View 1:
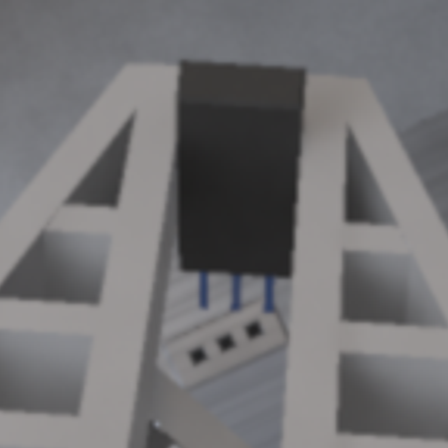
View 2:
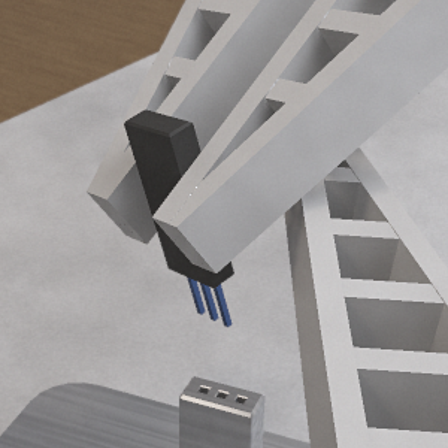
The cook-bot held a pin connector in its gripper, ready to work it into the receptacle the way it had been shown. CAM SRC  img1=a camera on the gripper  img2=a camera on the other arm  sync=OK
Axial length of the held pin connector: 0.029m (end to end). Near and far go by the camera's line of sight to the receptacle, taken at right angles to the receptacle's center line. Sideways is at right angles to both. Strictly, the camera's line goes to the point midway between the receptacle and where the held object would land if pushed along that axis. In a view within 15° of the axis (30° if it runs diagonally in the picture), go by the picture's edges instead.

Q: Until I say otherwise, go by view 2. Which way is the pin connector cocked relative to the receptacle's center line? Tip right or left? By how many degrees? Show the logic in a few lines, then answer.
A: Tip at (214, 318)
20 mm back along its center line: (175, 184)
If it were straight, that would be at (217, 177)
The difference has a component of 42.1 px left
At about 8.46 px/mm, that's 42.1 / 8.46 = 5.0 mm
Its back end leans asin(5.0 / 20) = 14° that way, so its tip points right
So: 14° right
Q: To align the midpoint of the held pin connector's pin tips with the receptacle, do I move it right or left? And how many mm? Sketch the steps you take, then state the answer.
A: Tip at (214, 318), receptacle at (222, 394)
Gap along the axis ≈ 10.2 mm
Pushed straight in, it lands at (213, 384)
Its miss has a component of 9.0 px left
Scale that way ≈ 7.73 px/mm
Offset = 9.0 / 7.73 = 1.2 mm
So: 1.2 mm right
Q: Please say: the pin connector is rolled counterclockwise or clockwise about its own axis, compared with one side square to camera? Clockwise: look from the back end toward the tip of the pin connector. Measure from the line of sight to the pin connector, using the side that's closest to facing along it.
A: Counterclockwise
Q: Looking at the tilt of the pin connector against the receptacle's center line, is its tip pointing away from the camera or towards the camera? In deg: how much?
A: 2° away
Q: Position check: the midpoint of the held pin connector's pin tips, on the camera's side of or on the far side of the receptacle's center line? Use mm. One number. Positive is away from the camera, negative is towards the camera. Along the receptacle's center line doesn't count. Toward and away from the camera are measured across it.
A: 2.1
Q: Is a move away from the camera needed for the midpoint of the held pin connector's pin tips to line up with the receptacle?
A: No
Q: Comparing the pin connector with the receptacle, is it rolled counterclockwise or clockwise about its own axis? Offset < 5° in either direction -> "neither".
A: Clockwise
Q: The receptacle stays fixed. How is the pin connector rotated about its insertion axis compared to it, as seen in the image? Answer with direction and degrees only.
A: clockwise 26 degrees
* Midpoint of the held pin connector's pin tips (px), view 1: (236, 307)
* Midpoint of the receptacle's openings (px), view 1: (226, 342)
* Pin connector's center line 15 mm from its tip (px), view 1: (238, 197)
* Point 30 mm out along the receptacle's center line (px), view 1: (163, 202)
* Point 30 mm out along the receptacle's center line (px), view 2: (227, 187)
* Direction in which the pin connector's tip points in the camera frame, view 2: [0.27, 0.84, 0.47]
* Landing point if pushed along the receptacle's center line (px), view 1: (253, 349)
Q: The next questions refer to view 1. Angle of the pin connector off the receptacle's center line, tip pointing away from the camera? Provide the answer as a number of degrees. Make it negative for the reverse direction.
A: -8
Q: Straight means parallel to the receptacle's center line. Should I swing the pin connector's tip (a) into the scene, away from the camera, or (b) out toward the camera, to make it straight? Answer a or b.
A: a
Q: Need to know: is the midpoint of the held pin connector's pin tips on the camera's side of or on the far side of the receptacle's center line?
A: Camera's side
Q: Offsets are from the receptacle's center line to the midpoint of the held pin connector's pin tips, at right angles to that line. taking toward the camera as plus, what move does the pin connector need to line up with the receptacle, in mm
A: -1.6 mm
